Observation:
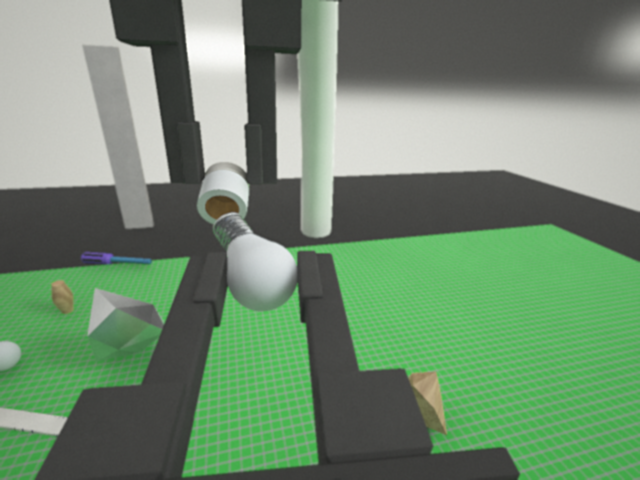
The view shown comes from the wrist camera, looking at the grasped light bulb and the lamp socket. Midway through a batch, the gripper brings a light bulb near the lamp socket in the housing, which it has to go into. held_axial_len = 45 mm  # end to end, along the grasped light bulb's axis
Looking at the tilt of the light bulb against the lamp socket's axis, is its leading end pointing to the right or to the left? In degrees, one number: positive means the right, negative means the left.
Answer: -33

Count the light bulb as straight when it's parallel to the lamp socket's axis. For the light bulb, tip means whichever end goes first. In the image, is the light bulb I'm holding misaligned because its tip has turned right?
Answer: No
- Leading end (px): (227, 223)
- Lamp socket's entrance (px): (222, 208)
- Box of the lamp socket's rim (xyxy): [204, 195, 239, 221]
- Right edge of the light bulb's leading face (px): (240, 220)
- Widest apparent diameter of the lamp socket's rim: 35 px
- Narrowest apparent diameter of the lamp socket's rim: 25 px
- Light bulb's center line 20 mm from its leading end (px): (249, 256)
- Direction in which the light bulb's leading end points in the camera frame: [-0.58, -0.70, 0.42]
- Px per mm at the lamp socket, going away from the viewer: 1.6
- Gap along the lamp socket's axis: 11.1 mm
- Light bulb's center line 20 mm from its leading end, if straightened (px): (221, 257)
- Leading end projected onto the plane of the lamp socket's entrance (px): (229, 207)
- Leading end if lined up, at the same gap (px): (219, 224)
